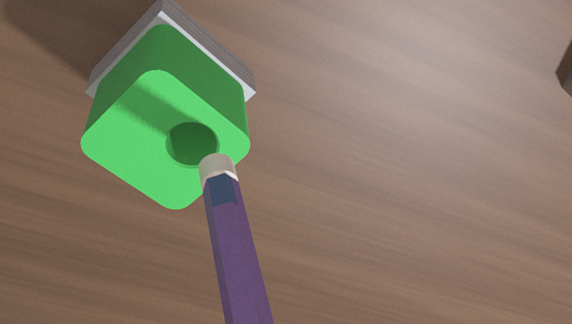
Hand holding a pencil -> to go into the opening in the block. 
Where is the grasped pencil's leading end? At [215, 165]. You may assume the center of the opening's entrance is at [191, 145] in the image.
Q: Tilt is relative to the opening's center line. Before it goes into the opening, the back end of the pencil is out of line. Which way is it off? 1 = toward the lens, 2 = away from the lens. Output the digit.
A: 2
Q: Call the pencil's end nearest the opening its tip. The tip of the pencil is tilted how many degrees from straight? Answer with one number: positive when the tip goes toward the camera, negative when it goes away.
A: +4°
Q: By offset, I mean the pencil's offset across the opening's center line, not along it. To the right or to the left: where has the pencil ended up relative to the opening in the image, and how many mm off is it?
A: To the right, 7.0 mm
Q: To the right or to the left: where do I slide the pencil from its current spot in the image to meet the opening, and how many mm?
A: To the left, 7.0 mm
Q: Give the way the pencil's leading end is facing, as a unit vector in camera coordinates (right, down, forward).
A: [-0.23, -0.62, 0.75]
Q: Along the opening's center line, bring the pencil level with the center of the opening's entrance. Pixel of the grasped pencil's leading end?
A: [215, 149]
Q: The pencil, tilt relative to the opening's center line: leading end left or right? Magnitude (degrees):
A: Left, 7°
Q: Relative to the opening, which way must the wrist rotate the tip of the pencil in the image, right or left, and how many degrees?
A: Right, 7 degrees
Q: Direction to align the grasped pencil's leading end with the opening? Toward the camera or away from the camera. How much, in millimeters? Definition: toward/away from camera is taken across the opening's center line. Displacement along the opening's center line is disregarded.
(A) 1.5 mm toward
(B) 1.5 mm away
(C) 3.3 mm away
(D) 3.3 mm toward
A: A
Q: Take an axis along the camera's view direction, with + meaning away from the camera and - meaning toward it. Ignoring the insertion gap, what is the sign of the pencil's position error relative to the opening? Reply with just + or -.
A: +
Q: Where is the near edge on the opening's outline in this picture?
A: [191, 123]
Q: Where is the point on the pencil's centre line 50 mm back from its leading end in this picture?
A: [245, 304]
